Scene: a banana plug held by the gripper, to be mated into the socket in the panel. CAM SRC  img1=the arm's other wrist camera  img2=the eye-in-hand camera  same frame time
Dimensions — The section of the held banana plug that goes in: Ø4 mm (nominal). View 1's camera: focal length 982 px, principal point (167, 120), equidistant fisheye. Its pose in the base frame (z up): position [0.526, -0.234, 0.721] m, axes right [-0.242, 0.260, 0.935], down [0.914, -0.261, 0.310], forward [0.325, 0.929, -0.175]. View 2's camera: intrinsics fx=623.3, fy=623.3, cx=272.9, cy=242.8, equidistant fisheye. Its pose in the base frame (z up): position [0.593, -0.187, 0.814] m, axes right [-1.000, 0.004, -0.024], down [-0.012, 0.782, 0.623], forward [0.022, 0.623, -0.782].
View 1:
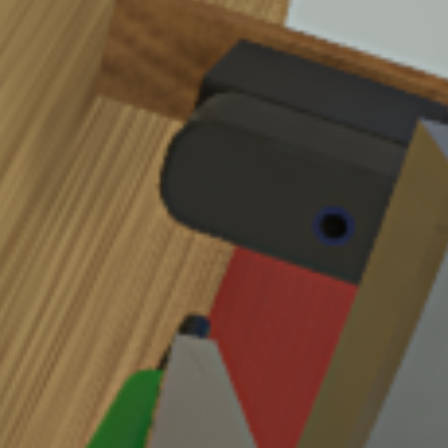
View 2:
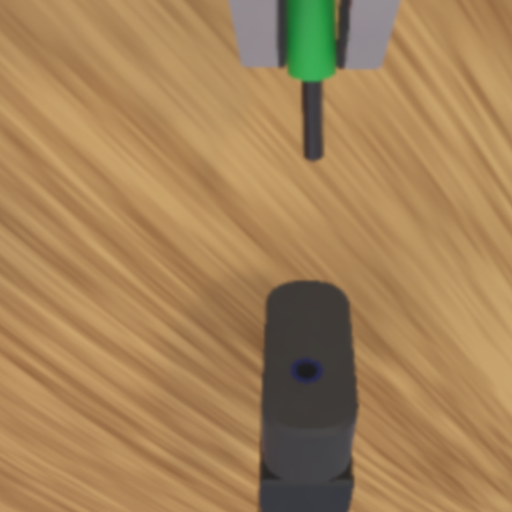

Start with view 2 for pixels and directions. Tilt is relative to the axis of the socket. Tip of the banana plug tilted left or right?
Right

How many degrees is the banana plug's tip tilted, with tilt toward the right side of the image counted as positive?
3°

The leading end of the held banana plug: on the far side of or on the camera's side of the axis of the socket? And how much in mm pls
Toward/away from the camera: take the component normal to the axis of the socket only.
far side, 13.2 mm
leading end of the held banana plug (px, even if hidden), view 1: (197, 324)
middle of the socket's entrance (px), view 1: (333, 226)
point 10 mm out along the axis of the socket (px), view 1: (327, 248)
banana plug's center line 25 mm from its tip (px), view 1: (138, 437)
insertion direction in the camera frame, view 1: [0.26, -0.26, 0.93]
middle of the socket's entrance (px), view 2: (306, 370)
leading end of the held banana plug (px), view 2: (313, 157)
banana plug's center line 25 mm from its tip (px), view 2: (310, 34)
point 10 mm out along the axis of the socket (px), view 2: (308, 340)
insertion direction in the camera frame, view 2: [0.00, 0.78, 0.62]
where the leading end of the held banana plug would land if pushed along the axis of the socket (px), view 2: (306, 328)
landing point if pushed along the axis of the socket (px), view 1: (260, 201)
